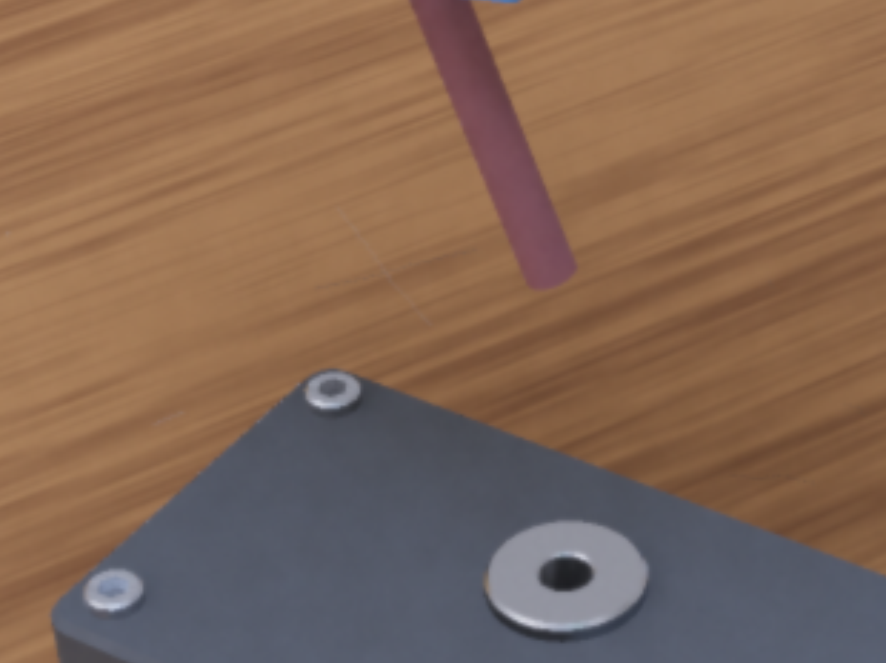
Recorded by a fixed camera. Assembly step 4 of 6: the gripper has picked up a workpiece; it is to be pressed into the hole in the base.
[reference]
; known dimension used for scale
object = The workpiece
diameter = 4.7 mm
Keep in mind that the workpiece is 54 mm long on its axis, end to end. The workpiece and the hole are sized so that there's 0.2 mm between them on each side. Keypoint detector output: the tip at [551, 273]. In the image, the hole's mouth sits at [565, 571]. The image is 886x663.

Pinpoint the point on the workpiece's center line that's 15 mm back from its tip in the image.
[493, 132]
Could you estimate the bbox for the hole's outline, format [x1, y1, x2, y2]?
[538, 554, 593, 589]
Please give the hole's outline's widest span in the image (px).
55
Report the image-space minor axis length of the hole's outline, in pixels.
36
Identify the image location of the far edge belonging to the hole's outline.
[564, 553]
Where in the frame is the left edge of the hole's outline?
[538, 573]
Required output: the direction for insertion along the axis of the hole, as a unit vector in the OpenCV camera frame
[0.02, 0.77, 0.63]
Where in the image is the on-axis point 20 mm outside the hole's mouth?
[555, 406]
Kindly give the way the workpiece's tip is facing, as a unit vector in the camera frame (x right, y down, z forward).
[0.30, 0.78, 0.56]
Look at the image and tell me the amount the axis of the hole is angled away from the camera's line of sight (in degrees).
48.8
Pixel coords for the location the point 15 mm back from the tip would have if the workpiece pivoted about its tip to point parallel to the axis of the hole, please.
[543, 131]
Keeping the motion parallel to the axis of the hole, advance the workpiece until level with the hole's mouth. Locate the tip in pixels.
[570, 588]
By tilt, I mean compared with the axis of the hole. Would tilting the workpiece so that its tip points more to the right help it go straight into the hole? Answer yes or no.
no
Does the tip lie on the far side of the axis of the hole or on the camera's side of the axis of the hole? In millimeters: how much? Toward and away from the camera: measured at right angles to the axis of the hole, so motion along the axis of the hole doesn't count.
2.5 mm to the camera's side
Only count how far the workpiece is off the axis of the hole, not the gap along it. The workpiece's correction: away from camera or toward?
Away from the camera.
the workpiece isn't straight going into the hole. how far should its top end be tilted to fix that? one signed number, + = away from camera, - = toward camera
-4.9°
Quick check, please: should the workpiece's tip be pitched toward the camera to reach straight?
No
